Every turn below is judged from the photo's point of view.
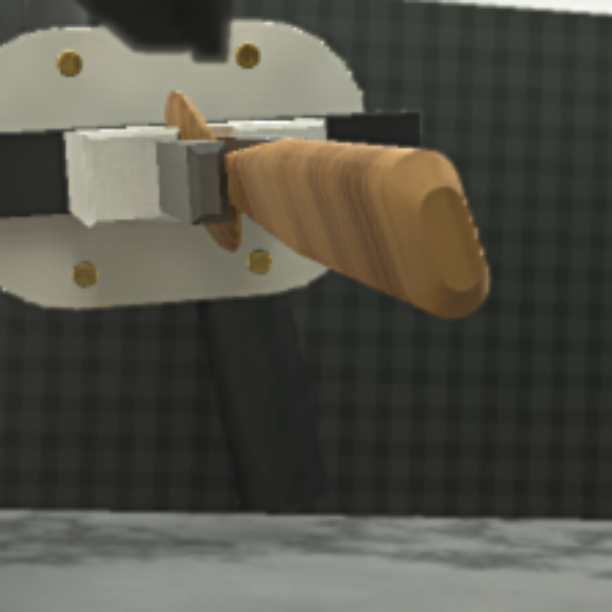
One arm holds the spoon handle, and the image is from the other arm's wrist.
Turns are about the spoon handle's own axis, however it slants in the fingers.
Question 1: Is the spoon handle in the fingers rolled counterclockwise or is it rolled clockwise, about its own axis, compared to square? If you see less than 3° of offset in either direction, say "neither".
Counterclockwise
